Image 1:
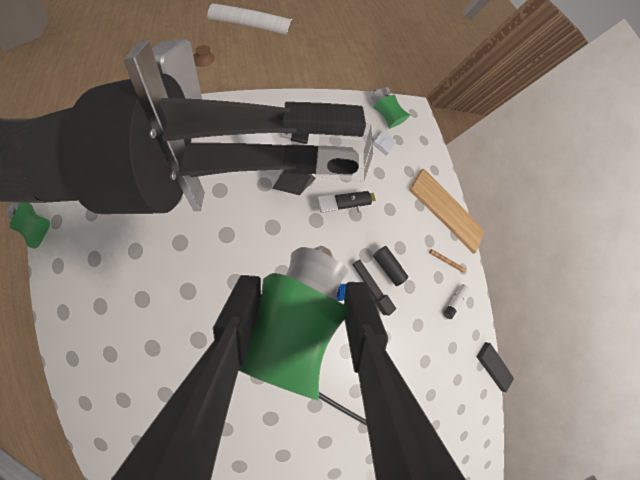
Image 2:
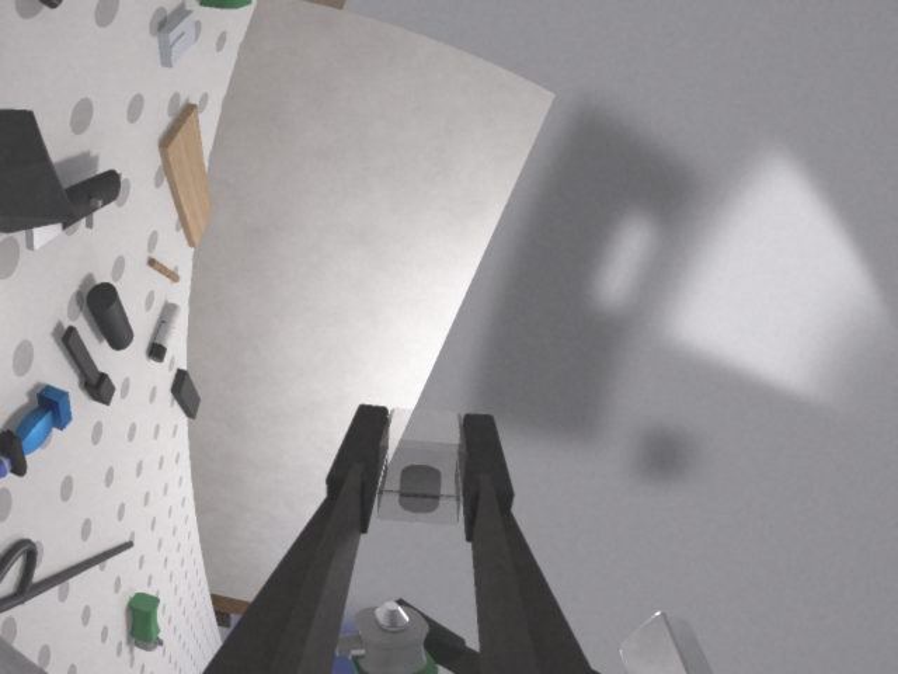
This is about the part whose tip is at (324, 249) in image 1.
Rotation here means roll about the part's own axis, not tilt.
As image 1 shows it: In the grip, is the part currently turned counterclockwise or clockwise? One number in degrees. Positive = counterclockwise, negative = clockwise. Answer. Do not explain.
-23
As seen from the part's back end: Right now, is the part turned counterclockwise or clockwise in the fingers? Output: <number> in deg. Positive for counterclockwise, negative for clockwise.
-23
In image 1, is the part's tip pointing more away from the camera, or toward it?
Away
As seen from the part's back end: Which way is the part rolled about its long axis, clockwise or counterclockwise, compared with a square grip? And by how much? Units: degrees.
Clockwise, 23°
